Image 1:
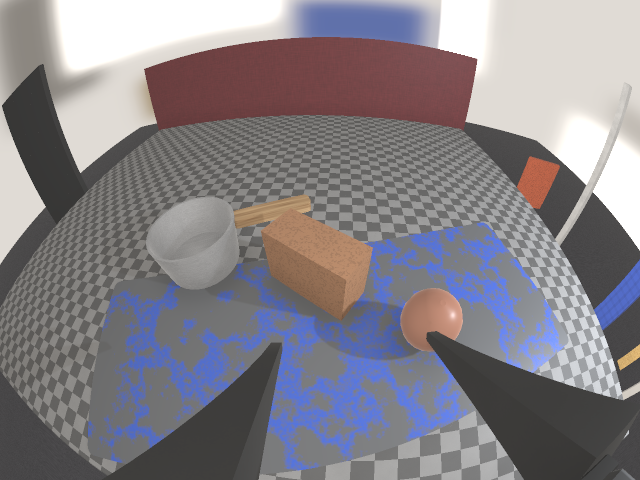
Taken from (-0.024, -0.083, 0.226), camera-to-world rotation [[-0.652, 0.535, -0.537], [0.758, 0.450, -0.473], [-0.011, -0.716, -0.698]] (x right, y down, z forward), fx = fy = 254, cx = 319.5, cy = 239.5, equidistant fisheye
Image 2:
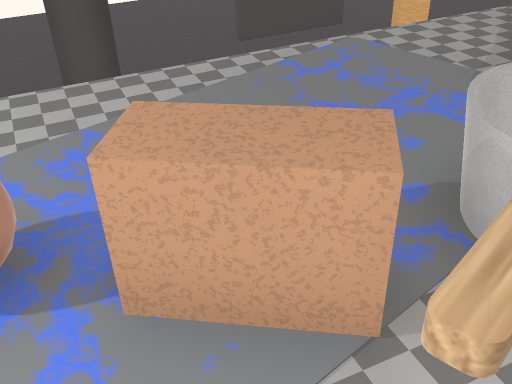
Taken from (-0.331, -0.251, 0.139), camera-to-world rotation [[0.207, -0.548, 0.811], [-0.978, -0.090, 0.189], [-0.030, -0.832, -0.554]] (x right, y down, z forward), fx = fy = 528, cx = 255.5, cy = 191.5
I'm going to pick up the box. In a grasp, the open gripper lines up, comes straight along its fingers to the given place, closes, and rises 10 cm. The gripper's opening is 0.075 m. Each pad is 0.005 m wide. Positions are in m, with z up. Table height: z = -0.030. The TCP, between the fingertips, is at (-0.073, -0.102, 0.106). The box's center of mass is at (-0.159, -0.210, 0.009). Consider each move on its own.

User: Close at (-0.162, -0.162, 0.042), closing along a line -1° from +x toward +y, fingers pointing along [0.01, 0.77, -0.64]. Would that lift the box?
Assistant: Yes

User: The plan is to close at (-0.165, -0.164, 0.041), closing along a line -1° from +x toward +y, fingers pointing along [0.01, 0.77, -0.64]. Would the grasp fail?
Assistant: No

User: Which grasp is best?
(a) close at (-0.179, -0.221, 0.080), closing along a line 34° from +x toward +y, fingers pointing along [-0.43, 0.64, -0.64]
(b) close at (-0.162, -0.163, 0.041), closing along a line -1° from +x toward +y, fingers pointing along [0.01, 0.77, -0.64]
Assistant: (b)
